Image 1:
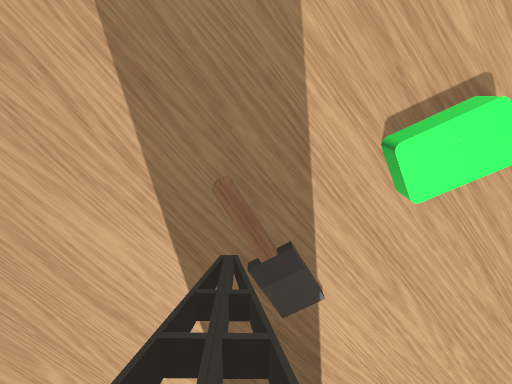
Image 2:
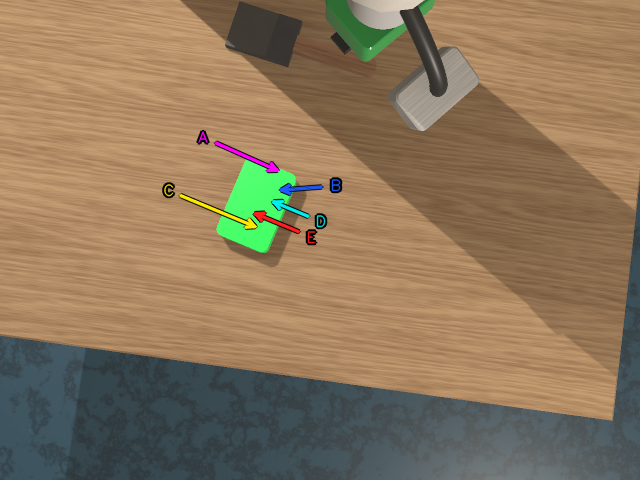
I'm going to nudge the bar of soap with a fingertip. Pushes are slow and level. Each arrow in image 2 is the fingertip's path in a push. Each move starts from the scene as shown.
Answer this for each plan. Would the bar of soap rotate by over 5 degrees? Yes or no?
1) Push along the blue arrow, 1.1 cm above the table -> Yes
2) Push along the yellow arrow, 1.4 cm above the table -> Yes
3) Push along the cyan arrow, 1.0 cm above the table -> Yes
